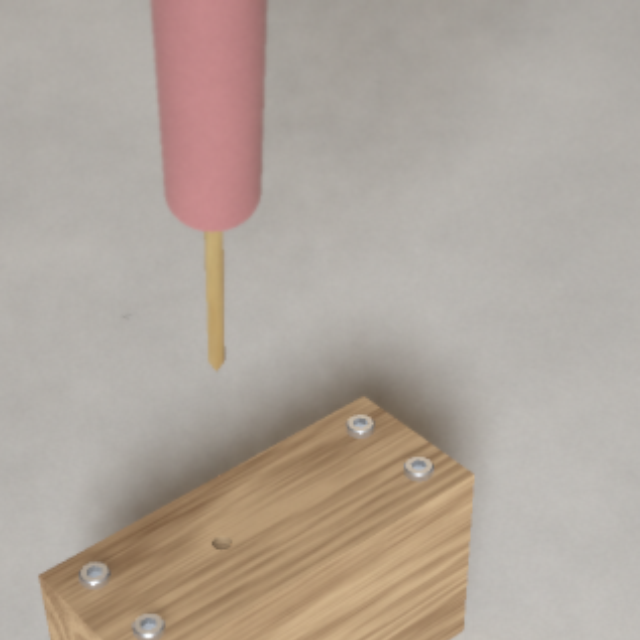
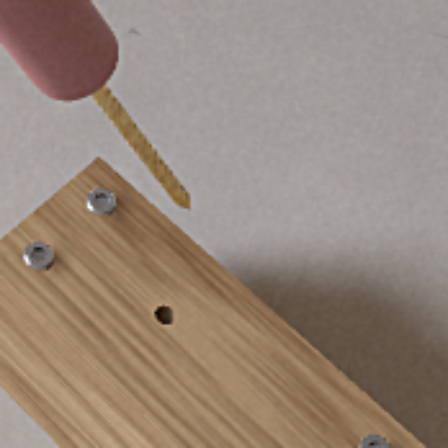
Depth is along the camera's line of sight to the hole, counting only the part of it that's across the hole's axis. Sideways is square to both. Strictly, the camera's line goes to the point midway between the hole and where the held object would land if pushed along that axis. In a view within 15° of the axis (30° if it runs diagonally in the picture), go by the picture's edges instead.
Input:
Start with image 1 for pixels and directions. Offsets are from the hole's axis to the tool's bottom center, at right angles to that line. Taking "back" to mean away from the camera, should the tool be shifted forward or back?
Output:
back
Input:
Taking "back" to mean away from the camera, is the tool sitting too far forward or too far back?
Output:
too far forward
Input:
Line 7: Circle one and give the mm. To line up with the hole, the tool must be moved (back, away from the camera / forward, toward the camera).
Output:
Back, away from the camera, 2 mm
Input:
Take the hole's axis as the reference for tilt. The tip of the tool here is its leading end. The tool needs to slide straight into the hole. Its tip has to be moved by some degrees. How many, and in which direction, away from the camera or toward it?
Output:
26 degrees, toward the camera.
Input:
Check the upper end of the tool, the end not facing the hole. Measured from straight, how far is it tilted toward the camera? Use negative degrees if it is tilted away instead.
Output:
26°
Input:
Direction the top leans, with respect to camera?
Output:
Toward the camera.
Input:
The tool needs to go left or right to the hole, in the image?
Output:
Left
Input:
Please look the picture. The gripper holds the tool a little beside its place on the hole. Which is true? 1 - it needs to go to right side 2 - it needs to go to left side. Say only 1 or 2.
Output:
2
